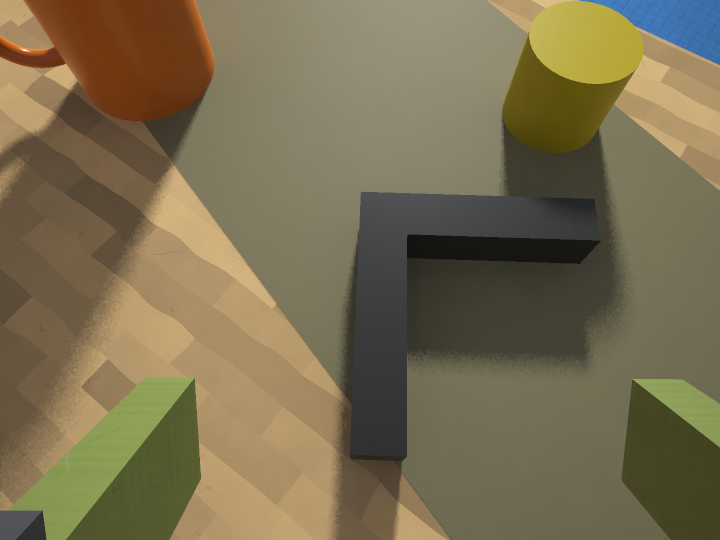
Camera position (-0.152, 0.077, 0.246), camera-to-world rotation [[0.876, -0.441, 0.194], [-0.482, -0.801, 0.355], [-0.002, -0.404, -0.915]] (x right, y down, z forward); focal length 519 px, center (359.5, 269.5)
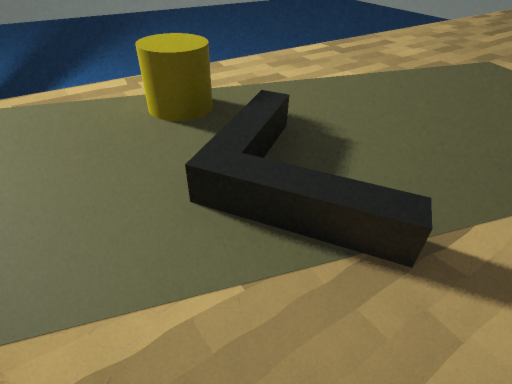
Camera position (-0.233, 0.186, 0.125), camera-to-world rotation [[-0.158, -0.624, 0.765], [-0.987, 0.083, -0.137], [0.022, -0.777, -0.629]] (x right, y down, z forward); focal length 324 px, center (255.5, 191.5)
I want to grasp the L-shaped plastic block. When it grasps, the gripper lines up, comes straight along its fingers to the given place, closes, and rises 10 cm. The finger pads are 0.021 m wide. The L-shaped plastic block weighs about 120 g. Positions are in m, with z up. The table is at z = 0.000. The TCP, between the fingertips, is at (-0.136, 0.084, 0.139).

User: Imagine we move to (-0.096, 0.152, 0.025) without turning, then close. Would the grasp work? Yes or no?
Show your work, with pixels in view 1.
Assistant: Open fingertips: (296, 278) and (478, 279)
Their height above the table: 0.025 m
Way in: clear.
The fingers overlap it by 0.009 m from their tips.
Width at the pads: 0.022 m
Once gripped, the pads press on it head-on.
Weight: about 120 g
Center of mass: (431, 279)
The pads can hold that.
Answer: Yes
